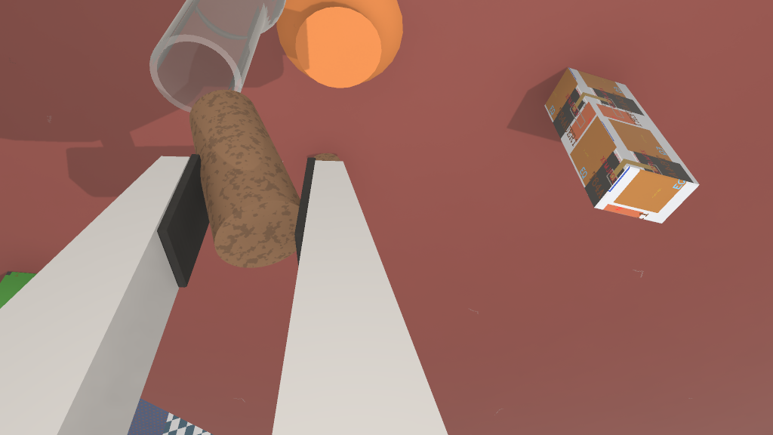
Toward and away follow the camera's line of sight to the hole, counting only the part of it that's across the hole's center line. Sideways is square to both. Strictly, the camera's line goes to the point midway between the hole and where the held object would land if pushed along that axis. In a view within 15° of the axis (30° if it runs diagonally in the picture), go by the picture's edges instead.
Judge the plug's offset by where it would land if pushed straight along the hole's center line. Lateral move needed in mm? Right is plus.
-8 mm
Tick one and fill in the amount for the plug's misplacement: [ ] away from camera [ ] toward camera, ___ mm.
Away from camera, 4 mm
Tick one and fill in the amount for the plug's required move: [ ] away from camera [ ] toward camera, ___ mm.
Toward camera, 4 mm
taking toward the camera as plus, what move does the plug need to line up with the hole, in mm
+4 mm
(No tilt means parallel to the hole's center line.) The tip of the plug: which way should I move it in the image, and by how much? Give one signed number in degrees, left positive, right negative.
-20°
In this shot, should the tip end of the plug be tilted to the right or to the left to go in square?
It should be tilted to the right.
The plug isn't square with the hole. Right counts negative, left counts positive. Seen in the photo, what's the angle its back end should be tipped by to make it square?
20°
